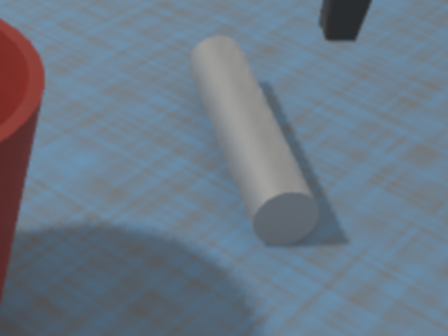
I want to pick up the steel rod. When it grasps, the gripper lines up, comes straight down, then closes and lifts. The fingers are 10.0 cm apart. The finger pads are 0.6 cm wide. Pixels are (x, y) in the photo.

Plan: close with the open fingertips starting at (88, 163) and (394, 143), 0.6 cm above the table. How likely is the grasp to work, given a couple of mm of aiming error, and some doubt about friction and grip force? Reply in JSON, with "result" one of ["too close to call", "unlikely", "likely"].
{"result": "likely"}
